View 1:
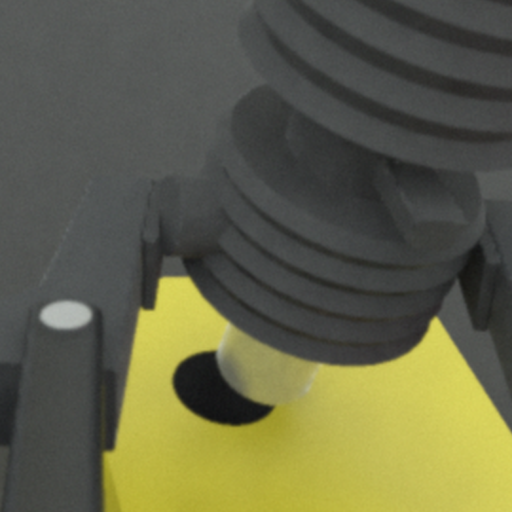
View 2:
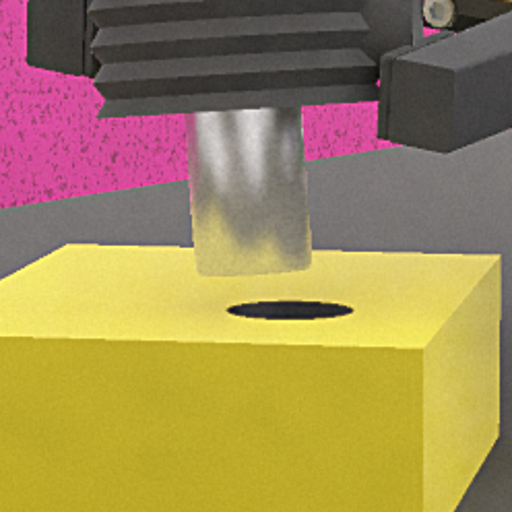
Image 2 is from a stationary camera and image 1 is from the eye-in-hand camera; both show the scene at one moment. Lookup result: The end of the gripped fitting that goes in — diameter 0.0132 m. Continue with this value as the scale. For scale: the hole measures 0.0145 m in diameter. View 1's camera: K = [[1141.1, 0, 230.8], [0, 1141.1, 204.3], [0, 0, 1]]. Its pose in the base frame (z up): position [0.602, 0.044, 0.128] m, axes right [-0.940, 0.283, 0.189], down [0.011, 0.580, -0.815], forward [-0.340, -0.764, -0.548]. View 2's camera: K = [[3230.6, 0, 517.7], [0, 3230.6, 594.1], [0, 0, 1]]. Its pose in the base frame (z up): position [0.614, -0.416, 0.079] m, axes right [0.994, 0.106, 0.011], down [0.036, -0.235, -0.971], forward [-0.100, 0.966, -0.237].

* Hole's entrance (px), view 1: (225,386)
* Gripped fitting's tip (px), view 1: (263,368)
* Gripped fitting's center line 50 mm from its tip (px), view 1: (403,51)
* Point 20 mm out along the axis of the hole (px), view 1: (254,270)
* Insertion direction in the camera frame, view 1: [-0.19, 0.81, 0.55]
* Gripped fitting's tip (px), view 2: (254,272)
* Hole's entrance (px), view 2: (290,310)
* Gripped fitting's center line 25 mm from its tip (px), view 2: (238,48)
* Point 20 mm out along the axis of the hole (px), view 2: (289,132)
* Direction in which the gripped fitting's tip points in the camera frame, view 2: [0.06, 0.99, 0.15]
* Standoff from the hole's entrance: 4 mm
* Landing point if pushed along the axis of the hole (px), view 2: (254,307)
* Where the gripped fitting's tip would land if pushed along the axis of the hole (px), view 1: (257,390)
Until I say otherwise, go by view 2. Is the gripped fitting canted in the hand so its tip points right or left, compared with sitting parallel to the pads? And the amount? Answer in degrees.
Right, 13 deg
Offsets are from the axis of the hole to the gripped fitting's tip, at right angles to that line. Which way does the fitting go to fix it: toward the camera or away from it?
Toward the camera, 2 mm.
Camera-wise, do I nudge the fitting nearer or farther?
nearer
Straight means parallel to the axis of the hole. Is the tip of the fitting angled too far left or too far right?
Too far right
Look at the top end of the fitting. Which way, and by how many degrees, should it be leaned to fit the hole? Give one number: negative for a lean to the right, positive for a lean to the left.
-4°
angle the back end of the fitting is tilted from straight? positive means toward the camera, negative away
-5°
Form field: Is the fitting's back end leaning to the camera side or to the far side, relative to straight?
The back end leans 5° to the far side.
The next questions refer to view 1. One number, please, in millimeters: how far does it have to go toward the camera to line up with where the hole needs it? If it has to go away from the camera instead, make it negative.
+1 mm
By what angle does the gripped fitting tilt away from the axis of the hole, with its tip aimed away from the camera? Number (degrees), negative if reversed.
2
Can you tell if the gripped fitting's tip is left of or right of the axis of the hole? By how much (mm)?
Right, 4 mm
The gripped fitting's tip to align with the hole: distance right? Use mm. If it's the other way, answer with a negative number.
-4
